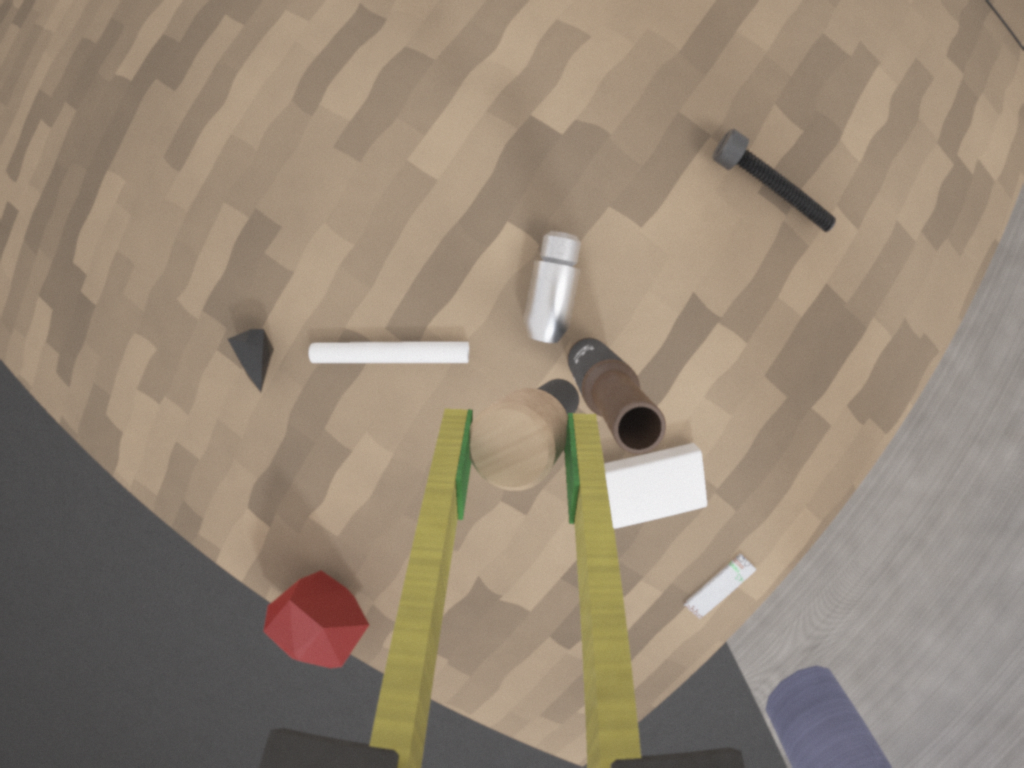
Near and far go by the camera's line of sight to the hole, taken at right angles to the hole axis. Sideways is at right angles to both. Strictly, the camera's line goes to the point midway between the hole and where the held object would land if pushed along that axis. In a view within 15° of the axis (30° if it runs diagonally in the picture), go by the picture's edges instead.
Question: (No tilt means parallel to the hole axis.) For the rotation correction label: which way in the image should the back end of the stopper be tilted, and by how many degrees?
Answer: Right, 13°
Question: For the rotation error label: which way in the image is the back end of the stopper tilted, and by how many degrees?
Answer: Left, 13°
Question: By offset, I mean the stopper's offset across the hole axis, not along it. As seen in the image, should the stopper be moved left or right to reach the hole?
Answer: Right
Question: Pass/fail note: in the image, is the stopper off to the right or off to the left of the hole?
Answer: Off to the left
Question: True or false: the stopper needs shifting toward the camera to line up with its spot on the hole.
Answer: False
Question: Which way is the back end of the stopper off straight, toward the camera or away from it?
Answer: Toward the camera, by 9°.
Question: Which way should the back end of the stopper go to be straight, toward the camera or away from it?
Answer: Away from the camera, by 9°.
